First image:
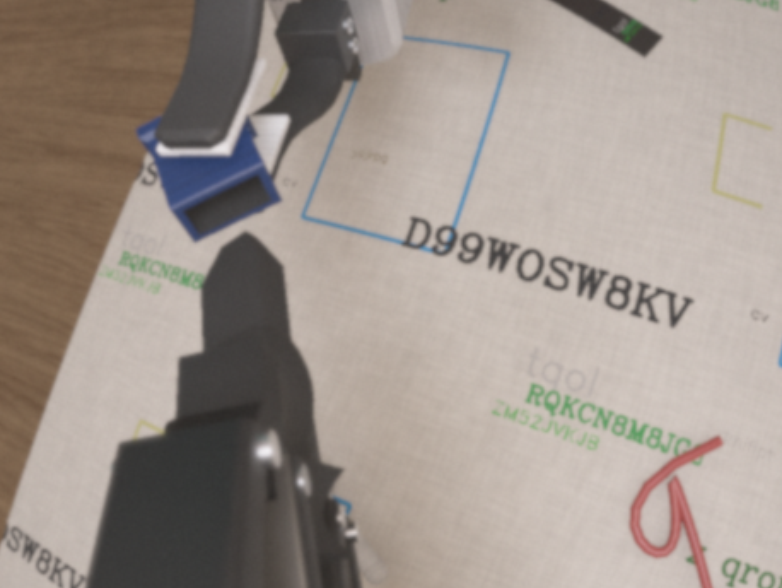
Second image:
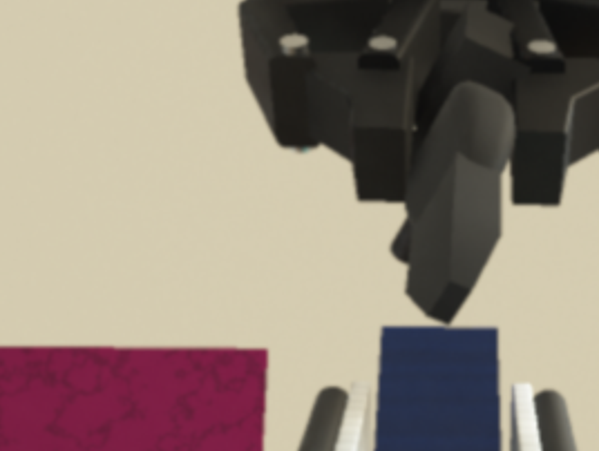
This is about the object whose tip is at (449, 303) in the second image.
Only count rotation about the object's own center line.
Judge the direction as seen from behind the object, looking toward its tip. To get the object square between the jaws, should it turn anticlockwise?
No
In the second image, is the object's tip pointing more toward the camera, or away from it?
Toward
